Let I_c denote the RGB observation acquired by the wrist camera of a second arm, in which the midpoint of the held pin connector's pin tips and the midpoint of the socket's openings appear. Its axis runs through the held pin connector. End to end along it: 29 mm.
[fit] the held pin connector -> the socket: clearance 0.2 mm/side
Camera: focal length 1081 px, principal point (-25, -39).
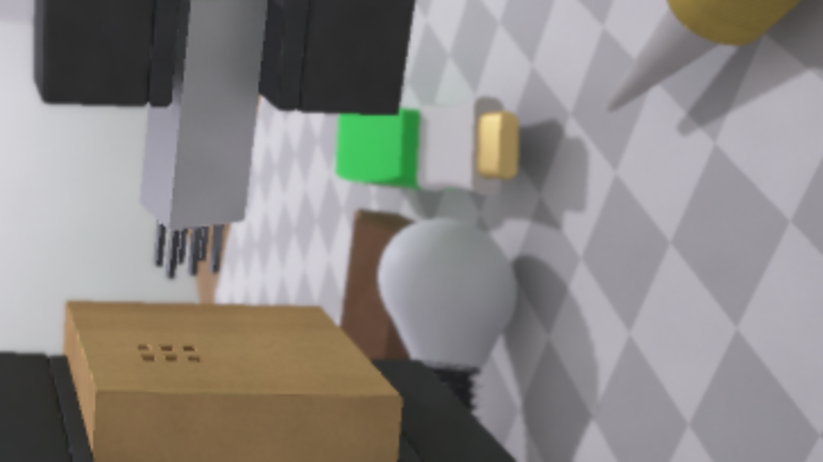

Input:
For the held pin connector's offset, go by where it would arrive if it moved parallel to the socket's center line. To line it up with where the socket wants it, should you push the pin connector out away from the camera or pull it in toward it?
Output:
Push out
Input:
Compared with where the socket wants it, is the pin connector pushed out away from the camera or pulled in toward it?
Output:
Pulled in
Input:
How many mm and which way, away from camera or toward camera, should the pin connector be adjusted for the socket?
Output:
7.3 mm away from the camera.
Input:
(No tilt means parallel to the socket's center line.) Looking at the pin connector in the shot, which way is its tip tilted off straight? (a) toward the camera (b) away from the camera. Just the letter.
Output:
b
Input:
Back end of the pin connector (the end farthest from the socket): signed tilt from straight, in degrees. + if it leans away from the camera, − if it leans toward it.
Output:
-6°
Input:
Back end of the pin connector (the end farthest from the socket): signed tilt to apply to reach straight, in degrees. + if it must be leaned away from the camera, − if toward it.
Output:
6°
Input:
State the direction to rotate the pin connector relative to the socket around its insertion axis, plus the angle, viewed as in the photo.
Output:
clockwise, 17°
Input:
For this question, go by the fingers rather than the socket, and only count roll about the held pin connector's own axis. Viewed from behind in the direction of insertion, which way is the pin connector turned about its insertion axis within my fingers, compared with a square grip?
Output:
Anticlockwise
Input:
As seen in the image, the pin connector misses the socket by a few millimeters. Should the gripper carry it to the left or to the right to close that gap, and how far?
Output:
To the left, 1.1 mm
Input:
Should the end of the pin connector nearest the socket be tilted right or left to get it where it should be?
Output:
right
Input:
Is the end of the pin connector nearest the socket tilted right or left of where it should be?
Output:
left
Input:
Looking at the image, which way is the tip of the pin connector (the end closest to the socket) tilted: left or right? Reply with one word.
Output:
left
